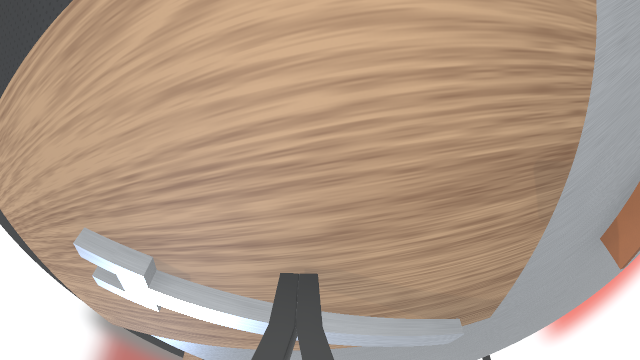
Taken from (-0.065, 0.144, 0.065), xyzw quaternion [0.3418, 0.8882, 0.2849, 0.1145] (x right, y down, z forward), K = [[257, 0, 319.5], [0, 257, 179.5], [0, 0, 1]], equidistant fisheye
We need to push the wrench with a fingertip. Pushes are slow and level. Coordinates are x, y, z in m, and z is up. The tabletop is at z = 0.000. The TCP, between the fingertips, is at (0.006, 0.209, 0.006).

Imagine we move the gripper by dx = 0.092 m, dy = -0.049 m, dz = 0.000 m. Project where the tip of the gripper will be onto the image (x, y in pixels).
(138, 285)

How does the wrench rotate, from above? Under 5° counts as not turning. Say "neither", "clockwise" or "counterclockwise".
counterclockwise

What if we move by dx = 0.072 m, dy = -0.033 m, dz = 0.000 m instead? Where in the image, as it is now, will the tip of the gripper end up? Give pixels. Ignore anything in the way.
(170, 290)

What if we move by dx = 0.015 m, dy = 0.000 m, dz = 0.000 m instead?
(276, 291)
